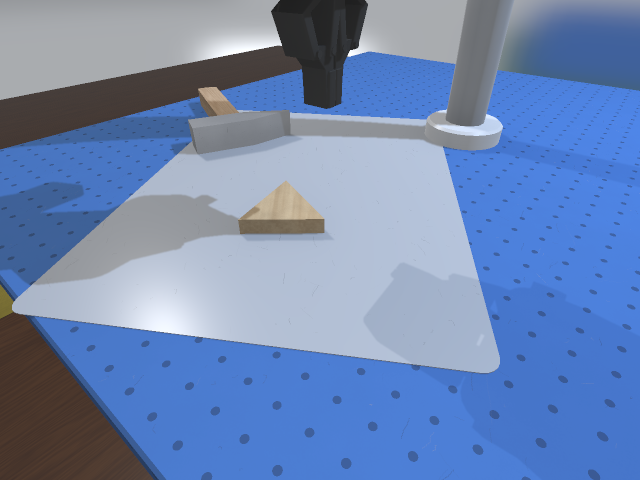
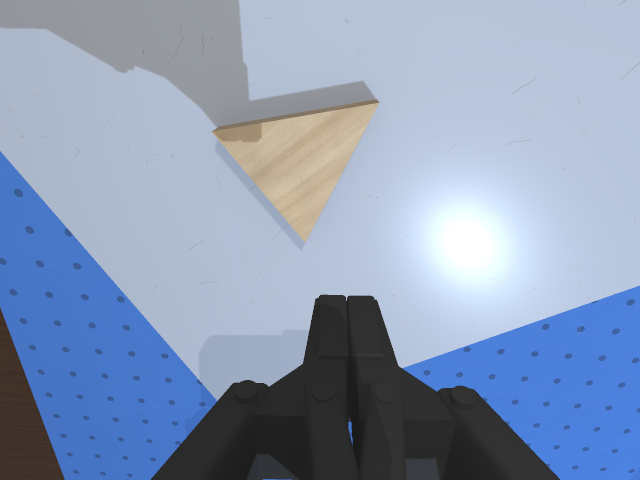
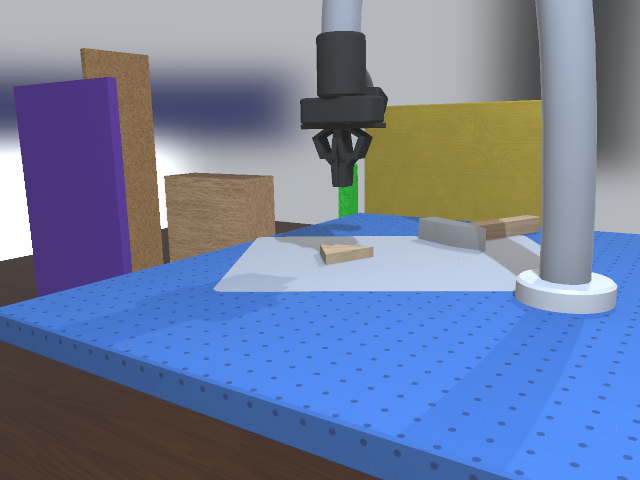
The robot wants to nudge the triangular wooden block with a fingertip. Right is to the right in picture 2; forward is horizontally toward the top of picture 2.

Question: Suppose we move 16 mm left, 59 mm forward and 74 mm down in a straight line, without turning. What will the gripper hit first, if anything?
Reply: Nothing
